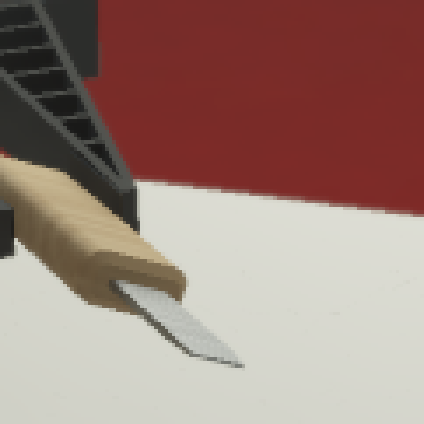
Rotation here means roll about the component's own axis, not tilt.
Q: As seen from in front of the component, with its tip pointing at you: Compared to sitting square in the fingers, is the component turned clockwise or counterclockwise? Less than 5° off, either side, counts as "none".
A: Clockwise
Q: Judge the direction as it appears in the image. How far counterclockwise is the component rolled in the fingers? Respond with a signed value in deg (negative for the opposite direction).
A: -23
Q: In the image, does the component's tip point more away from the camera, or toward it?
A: Toward
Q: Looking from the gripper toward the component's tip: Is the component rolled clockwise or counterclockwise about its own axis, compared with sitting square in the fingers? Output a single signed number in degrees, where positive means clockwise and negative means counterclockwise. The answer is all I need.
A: -23
